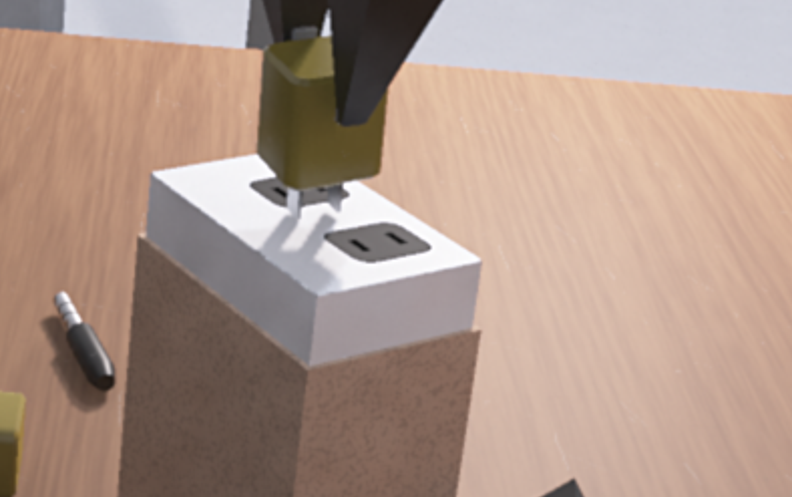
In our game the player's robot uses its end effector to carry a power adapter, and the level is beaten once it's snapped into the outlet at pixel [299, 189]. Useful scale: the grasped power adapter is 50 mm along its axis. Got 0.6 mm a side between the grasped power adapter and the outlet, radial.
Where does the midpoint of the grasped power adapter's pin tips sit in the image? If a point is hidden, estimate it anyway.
[314, 211]
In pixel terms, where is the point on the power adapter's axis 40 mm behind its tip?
[323, 87]
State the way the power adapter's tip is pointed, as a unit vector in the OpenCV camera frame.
[-0.01, 0.90, 0.44]
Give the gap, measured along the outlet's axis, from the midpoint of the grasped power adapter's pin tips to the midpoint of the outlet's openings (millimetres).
0.9 mm
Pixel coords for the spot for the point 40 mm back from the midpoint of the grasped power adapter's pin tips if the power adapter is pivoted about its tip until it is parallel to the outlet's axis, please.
[328, 81]
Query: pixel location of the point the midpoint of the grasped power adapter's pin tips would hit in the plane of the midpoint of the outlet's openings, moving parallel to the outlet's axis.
[313, 214]
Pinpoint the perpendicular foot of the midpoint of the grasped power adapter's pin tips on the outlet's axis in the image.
[299, 186]
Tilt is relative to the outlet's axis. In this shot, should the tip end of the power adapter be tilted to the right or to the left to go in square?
It should be tilted to the left.
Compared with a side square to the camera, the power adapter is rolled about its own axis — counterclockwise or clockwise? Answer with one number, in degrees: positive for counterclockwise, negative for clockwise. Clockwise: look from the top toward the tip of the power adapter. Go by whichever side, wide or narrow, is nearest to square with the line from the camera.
28
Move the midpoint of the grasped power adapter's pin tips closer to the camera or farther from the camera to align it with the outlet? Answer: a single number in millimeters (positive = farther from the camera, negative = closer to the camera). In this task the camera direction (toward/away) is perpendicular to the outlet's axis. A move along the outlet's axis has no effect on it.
16.8
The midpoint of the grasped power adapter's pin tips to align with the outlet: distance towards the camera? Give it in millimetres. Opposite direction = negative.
-16.8
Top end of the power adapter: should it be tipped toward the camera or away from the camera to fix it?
away
